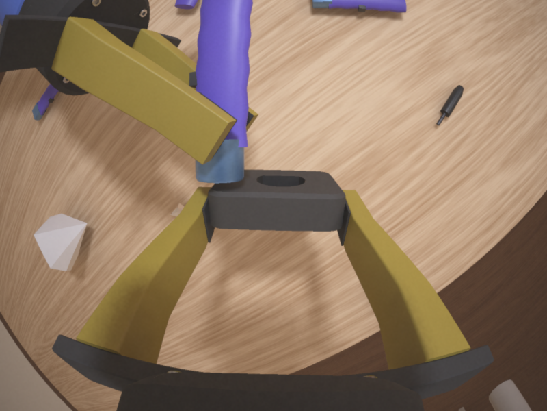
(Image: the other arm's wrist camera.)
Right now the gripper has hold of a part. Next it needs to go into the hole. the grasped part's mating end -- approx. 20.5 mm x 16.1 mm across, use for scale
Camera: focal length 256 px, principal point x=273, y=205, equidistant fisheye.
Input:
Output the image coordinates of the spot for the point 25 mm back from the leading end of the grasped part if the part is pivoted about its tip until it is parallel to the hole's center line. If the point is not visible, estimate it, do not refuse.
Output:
x=218, y=119

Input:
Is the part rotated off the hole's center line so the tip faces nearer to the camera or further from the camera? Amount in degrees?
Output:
6 degrees nearer

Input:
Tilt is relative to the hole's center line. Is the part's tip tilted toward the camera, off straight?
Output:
Yes.

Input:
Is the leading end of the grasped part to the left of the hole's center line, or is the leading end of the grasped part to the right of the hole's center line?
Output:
left

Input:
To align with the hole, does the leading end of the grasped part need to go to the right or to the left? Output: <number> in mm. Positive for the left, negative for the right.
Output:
-27

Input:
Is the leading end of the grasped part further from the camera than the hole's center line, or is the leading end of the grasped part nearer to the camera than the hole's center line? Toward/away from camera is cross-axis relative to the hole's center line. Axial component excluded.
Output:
nearer

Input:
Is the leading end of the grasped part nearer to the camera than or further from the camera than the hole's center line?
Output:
nearer

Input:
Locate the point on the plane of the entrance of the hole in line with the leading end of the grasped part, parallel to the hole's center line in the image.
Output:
x=220, y=187

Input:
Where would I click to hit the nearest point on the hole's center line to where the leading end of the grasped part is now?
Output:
x=281, y=171

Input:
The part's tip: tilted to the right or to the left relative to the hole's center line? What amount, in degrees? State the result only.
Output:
1 degree left

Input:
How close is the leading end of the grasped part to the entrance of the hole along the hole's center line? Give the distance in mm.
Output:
4 mm

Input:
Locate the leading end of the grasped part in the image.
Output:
x=219, y=179

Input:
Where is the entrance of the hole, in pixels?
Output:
x=280, y=179

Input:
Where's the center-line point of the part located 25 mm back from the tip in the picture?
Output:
x=219, y=119

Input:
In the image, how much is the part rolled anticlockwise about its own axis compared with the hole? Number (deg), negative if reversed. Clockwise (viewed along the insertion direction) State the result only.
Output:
-12
